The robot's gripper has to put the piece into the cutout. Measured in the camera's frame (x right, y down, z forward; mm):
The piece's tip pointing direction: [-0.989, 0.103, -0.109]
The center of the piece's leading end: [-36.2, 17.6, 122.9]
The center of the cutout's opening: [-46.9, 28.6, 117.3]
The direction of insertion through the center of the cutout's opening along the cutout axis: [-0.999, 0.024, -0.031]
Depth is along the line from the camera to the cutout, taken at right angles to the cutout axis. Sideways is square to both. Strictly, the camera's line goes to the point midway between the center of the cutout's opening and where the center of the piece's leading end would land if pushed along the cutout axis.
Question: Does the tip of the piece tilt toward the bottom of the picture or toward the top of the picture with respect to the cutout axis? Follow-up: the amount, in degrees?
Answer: down, 5°

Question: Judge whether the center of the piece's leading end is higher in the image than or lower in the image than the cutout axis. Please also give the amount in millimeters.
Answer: higher, 11.5 mm

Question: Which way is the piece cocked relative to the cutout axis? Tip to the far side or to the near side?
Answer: near side

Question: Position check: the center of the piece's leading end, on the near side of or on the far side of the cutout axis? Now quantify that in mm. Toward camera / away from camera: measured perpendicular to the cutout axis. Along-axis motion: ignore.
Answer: far side, 3.3 mm
